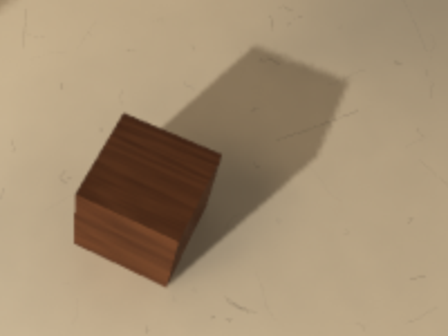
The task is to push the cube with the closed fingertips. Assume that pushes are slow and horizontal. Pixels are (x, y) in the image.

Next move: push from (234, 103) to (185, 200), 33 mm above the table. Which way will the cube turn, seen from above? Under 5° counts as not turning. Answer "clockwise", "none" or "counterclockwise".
clockwise
